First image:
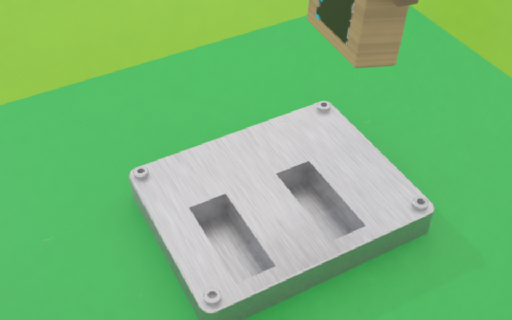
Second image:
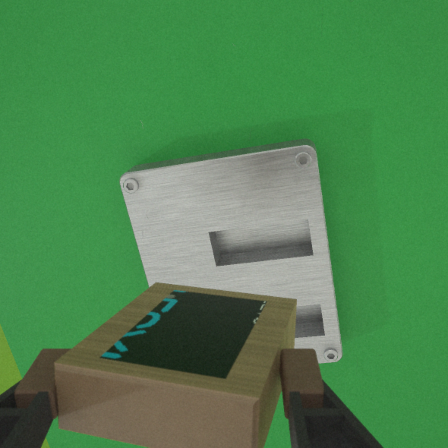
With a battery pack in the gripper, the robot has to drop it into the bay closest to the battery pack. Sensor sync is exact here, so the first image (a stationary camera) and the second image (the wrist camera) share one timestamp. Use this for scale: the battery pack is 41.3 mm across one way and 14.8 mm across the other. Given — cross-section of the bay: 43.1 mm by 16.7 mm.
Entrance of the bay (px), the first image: (318, 198)
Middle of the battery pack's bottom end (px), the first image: (348, 42)
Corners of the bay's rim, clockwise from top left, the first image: (275, 173), (308, 160), (365, 225), (330, 241)
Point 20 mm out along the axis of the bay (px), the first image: (321, 163)
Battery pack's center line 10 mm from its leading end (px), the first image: (352, 15)
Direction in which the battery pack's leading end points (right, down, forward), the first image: [-0.08, 0.83, 0.55]
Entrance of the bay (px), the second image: (260, 243)
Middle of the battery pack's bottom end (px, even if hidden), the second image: (224, 313)
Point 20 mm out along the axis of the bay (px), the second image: (256, 264)
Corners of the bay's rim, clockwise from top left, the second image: (208, 232), (308, 219), (313, 255), (216, 266)
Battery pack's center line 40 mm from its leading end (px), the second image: (169, 390)
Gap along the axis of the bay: 70 mm
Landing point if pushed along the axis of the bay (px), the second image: (249, 223)
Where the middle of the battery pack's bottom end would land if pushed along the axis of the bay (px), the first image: (335, 185)

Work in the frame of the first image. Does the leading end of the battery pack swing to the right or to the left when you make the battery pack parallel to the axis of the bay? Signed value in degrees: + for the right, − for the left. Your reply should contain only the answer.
5

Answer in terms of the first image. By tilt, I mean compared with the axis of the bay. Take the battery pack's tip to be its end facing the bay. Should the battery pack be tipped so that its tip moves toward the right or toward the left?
Its tip should move toward the right.

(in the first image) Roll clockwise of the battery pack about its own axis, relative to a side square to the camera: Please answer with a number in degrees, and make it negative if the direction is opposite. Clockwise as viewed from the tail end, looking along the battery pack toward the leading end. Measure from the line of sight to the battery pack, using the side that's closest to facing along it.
-28

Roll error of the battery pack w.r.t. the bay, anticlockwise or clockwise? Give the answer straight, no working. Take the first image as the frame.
Clockwise

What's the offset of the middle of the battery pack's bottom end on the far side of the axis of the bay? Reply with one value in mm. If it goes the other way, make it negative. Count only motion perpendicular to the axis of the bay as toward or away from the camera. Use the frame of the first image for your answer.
8

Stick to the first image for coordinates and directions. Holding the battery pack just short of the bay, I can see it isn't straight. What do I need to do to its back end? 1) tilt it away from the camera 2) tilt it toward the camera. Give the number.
2

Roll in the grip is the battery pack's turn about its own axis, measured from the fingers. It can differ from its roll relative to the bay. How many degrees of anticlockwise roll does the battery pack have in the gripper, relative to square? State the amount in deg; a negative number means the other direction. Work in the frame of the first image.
-2
